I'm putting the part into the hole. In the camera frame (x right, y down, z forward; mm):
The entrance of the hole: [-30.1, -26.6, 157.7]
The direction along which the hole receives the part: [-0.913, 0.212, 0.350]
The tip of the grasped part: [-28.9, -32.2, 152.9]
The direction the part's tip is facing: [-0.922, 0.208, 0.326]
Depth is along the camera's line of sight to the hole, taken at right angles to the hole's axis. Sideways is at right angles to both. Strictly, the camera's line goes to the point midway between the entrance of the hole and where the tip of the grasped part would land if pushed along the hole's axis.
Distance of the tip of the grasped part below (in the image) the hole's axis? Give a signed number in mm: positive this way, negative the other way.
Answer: -5.9
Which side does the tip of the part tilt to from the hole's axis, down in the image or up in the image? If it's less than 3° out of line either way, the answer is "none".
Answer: none
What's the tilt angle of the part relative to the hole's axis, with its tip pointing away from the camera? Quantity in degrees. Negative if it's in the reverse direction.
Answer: -1
